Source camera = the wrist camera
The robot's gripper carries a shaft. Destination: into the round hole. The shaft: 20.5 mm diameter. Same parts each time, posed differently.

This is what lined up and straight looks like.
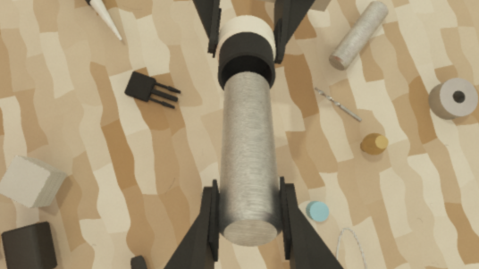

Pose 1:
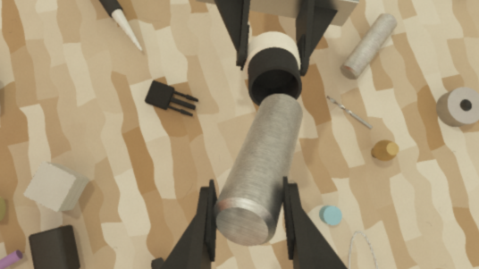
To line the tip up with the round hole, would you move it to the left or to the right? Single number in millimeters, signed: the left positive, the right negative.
1.7
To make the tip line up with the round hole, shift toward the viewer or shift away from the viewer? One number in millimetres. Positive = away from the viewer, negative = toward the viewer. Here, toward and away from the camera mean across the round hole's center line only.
1.1
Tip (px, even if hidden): [281, 111]
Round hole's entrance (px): [275, 89]
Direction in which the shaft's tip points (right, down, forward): [0.28, -0.53, 0.80]

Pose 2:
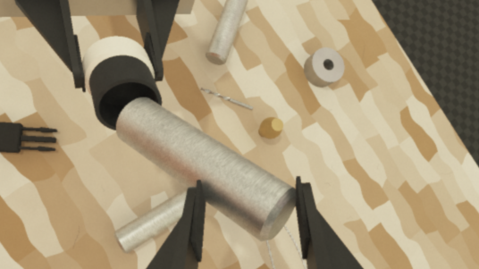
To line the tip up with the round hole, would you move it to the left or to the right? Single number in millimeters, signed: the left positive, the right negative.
0.2
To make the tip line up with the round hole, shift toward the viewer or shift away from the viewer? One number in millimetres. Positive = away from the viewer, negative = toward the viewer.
-2.9
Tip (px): [133, 118]
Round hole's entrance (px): [129, 106]
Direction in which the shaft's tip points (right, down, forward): [-0.77, -0.46, 0.44]

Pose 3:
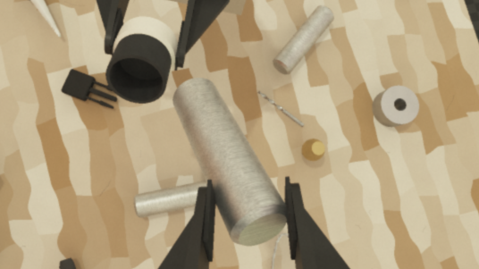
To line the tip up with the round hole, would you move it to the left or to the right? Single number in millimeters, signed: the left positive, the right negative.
26.2
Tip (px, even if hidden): [193, 94]
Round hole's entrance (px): [136, 80]
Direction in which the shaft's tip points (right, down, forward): [-0.36, -0.65, 0.66]

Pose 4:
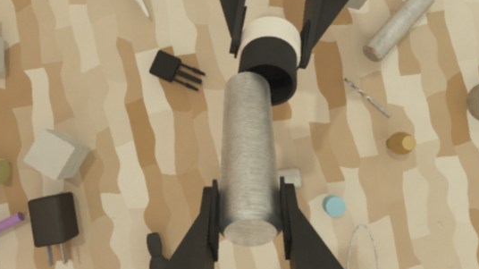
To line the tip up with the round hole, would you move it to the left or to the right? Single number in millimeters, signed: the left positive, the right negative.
-8.6
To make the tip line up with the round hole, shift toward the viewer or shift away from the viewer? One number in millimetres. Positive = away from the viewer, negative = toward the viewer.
-1.7
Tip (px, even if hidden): [246, 88]
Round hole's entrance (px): [266, 85]
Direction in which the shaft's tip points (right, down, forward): [0.02, -0.71, 0.71]

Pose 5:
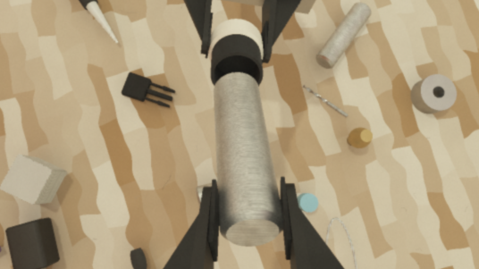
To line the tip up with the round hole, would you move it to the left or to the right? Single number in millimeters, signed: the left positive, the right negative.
-0.6
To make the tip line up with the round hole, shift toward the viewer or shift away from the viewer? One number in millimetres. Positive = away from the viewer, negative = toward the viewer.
8.7
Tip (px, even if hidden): [235, 88]
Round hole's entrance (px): [236, 75]
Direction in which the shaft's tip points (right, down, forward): [-0.06, -0.70, 0.71]

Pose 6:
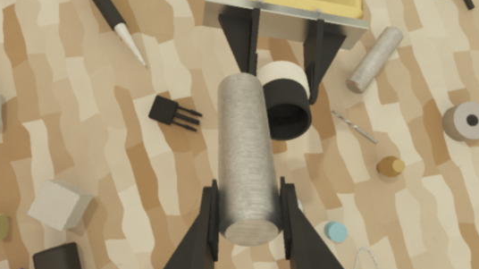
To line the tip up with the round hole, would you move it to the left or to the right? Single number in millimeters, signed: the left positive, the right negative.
-19.8
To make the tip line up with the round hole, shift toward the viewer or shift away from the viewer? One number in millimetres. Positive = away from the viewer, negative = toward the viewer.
24.2
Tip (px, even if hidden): [240, 88]
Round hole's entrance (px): [284, 121]
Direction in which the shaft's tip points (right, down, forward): [-0.03, -0.70, 0.71]
